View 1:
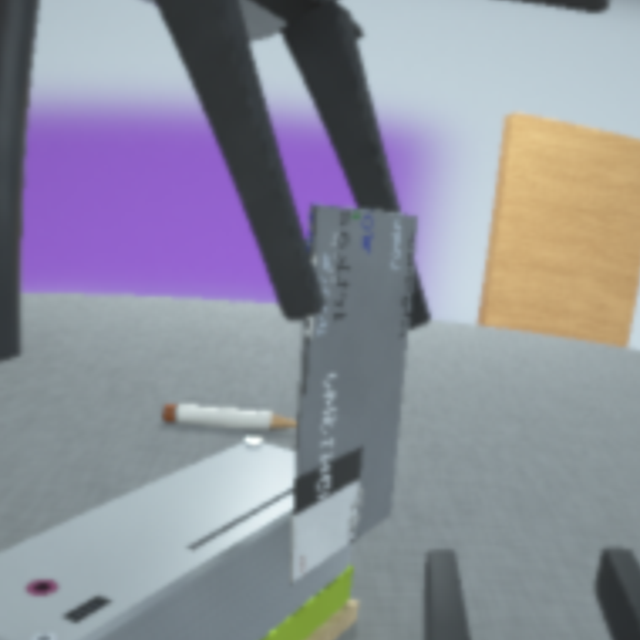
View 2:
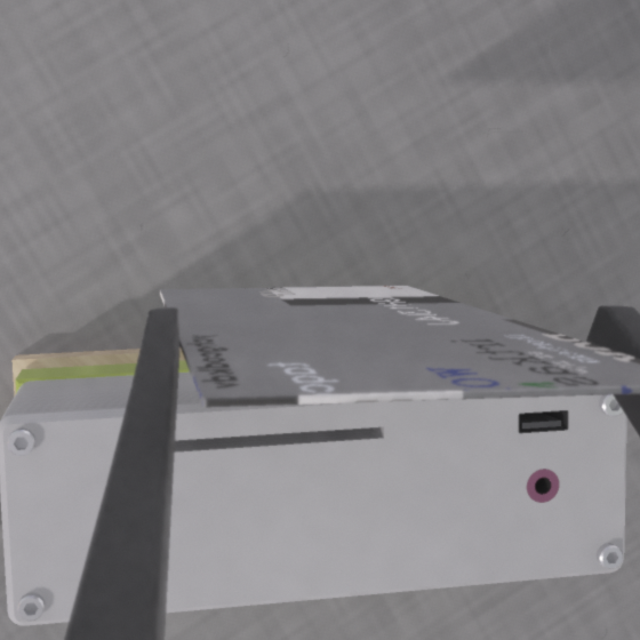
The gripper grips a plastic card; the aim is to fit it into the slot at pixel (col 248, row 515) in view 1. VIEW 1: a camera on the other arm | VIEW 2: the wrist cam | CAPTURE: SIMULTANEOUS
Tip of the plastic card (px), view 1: (345, 546)
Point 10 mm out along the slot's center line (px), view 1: (250, 482)
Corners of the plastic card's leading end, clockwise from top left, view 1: (292, 581), (385, 517), (388, 517), (295, 582)
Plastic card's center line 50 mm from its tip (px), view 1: (359, 358)
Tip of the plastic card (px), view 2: (284, 289)
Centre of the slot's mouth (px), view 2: (263, 440)
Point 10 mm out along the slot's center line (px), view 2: (272, 454)
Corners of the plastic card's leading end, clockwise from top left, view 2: (166, 289), (399, 285), (399, 289), (166, 293)
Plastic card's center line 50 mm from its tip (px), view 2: (357, 331)
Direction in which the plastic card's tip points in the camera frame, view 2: [-0.10, -0.14, 0.99]
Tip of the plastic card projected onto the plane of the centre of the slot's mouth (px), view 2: (281, 288)
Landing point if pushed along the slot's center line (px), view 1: (344, 555)
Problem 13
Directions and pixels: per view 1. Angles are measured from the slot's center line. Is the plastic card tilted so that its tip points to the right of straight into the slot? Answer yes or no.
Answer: yes
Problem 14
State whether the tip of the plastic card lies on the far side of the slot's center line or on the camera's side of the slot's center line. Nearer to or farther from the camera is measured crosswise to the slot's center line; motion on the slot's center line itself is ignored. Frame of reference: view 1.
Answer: Camera's side
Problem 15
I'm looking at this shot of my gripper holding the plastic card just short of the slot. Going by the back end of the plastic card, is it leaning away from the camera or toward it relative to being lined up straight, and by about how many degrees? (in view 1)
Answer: Away from the camera, 1.9°
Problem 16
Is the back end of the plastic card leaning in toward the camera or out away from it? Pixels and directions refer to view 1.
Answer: away
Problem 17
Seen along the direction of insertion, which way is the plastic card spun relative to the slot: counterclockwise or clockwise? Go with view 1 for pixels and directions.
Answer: It's spun clockwise.
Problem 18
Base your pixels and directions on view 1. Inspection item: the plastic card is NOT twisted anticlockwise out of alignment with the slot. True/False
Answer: True
